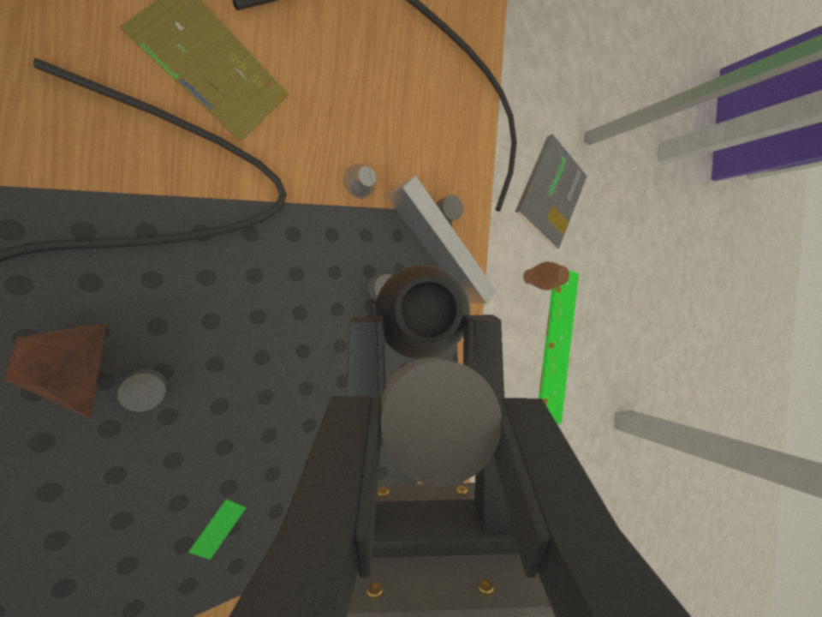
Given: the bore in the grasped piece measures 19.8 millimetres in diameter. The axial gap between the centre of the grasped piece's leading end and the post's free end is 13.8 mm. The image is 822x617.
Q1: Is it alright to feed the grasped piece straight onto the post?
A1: No. Tilt the grasped piece's tail end 4° left and 4° down in the image, pivoting on its leading end. Move the grasped piece 0.5 mm right and 23.7 mm up in the image. Then slide it straight on.
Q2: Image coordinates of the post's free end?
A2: [429, 309]
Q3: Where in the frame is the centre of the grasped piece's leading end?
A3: [431, 408]
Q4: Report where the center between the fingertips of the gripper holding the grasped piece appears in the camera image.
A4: [436, 415]
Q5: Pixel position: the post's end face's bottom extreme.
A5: [429, 343]
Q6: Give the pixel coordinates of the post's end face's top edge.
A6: [429, 275]
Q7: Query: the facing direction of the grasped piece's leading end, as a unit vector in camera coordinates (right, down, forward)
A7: [-0.09, 0.10, 0.99]
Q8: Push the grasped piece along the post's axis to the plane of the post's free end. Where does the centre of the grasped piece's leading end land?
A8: [427, 396]
